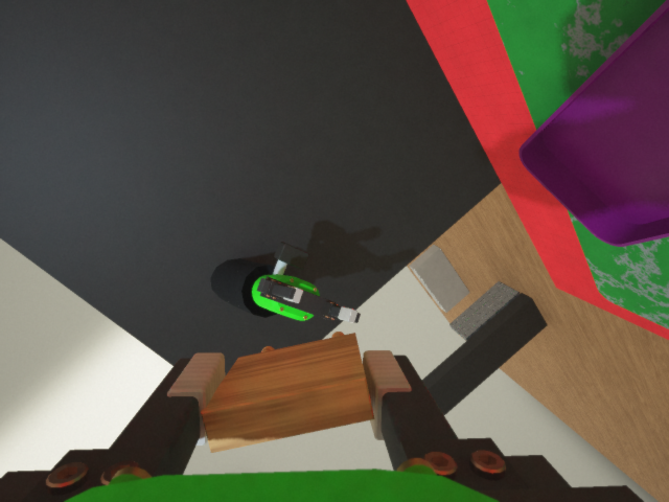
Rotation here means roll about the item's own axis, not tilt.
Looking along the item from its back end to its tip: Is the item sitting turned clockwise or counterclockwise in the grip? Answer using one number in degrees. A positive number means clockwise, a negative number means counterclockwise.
-13
